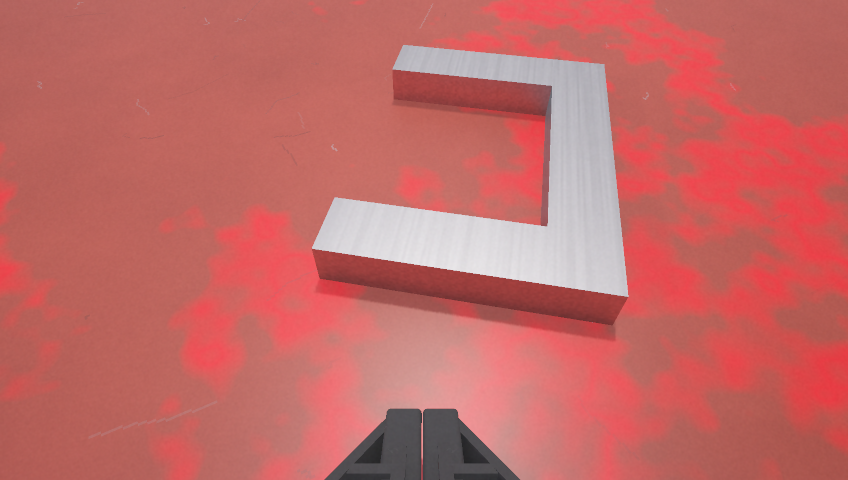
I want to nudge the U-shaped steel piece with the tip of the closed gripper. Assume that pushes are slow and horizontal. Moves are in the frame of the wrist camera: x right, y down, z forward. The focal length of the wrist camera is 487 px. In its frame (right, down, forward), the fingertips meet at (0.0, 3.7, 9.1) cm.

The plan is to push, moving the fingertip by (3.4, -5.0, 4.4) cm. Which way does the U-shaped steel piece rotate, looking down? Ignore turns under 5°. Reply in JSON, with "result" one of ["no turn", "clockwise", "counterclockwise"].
{"result": "counterclockwise"}
